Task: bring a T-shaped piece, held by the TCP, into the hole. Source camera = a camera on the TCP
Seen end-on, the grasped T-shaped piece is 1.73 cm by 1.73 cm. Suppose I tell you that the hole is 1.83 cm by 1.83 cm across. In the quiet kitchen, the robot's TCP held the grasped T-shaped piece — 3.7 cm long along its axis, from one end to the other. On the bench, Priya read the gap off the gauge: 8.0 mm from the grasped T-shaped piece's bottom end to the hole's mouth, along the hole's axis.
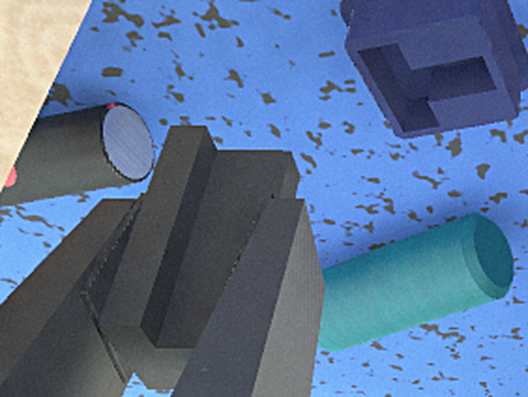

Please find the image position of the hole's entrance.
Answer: (435, 83)

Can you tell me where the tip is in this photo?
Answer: (242, 163)

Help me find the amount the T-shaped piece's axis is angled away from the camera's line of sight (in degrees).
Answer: 50.5°

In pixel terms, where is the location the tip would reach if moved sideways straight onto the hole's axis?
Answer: (430, 120)

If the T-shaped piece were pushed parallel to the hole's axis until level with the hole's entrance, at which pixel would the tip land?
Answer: (252, 127)

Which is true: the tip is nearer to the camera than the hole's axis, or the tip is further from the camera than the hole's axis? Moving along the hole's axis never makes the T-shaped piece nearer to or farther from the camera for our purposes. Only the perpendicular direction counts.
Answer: Further

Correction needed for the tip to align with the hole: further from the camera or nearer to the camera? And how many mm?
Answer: Nearer, 20.0 mm

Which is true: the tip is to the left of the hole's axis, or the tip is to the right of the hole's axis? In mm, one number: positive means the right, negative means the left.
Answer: -26.6

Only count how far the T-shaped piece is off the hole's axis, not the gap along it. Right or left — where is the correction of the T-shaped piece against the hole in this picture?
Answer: Right

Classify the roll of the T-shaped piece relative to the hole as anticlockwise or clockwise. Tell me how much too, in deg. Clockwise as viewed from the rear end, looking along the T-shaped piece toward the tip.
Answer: Clockwise, 14.1°

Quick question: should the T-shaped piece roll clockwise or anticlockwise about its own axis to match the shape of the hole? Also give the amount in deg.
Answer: Anticlockwise, 14.1°

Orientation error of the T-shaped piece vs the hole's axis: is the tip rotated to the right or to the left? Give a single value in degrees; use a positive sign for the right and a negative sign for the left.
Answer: 0.2

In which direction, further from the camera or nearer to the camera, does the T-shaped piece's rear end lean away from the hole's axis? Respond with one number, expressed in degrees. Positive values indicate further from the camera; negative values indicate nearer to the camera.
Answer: -0.3
